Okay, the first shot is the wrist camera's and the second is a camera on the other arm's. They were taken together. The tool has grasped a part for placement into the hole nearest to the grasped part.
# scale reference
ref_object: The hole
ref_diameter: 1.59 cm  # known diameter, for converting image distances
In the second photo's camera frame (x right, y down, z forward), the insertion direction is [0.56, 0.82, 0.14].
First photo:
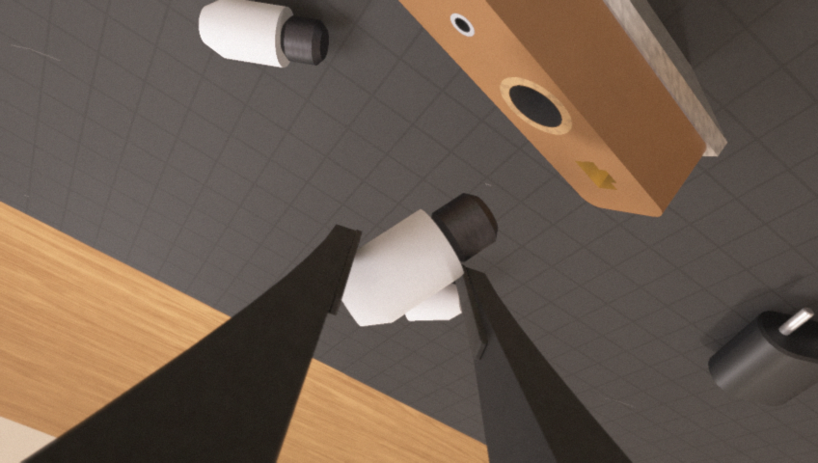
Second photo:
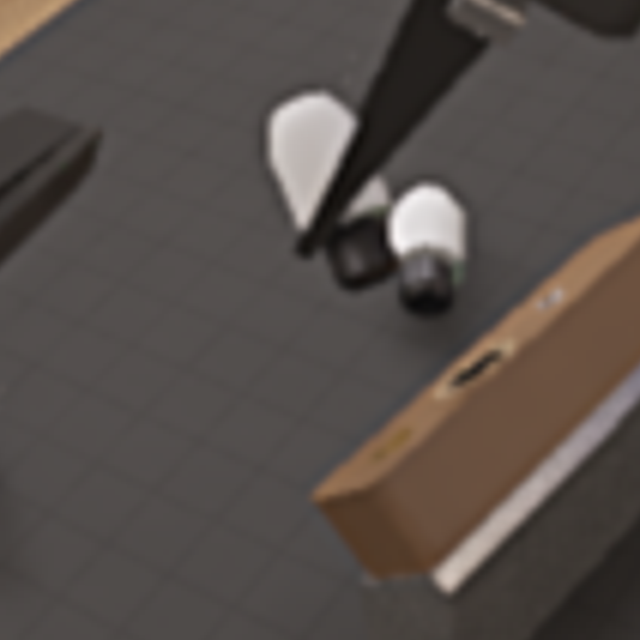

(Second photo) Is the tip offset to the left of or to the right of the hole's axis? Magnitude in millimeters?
Left, 7.2 mm

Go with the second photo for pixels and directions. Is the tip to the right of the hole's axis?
No

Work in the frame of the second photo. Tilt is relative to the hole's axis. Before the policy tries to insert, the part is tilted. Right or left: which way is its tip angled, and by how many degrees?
Left, 12 degrees

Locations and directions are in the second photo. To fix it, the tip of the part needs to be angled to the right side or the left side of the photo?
It needs to be angled to the right side.

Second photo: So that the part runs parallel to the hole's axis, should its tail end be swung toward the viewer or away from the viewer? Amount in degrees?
Toward, 16 degrees

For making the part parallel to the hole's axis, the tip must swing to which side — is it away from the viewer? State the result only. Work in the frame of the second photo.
Yes

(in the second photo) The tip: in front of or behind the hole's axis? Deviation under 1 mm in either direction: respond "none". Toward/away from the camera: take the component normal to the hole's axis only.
In front

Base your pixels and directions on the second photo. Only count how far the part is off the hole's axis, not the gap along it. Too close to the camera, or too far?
Too close.
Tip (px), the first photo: [485, 212]
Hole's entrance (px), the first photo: [535, 106]
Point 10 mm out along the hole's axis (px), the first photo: [512, 137]
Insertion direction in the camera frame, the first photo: [0.60, -0.79, 0.10]
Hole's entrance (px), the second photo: [475, 369]
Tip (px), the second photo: [374, 283]
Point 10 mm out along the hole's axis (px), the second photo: [449, 332]
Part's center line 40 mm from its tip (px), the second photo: [304, 118]
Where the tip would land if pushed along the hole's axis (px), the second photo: [449, 390]
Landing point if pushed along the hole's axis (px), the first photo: [549, 126]

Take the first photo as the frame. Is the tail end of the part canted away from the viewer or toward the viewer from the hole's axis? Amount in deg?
Toward, 2 degrees
